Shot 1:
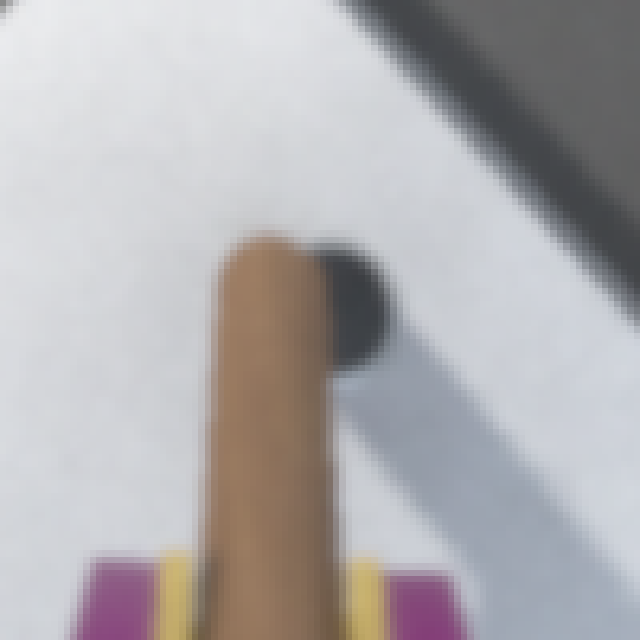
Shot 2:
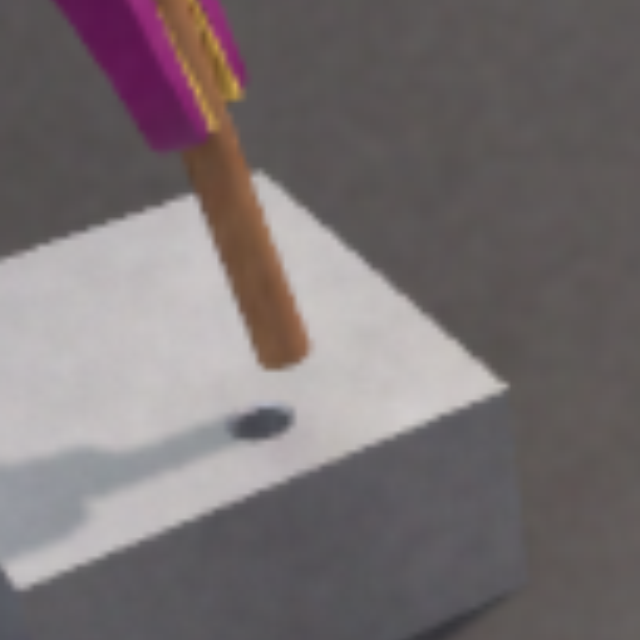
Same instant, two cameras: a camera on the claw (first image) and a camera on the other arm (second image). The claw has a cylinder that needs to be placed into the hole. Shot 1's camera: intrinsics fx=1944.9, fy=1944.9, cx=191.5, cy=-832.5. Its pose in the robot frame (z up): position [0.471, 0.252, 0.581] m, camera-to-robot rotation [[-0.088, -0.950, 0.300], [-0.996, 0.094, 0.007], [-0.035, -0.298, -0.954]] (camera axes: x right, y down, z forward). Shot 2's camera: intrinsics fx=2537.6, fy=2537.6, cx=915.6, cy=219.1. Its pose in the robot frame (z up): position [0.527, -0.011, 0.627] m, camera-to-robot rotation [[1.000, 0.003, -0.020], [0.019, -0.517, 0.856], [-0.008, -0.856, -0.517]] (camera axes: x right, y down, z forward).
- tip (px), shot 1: (270, 293)
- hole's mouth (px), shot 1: (335, 314)
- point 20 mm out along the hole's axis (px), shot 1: (348, 410)
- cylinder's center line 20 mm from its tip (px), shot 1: (270, 468)
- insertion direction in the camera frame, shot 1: [0.03, 0.30, 0.95]
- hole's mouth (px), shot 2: (261, 420)
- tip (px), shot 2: (285, 355)
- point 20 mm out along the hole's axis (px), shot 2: (238, 288)
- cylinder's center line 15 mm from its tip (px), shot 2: (248, 255)
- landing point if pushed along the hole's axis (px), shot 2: (293, 403)
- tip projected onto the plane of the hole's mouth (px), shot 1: (270, 264)

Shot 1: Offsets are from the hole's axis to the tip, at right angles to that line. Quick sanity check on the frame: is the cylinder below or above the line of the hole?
Above

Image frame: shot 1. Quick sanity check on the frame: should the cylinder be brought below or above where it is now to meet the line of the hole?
Below

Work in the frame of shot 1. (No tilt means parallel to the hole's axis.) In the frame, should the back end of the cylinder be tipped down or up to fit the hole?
up

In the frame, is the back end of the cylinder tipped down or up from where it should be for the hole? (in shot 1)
down
